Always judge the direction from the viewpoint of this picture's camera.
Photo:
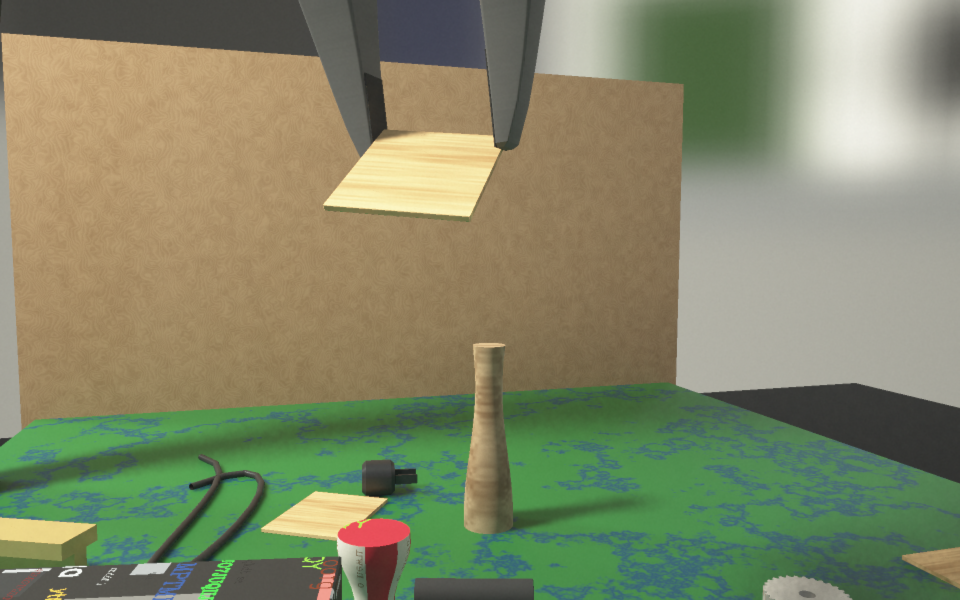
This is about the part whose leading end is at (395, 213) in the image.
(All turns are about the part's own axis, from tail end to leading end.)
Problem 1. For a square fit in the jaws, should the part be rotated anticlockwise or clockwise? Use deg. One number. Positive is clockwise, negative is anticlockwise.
-13
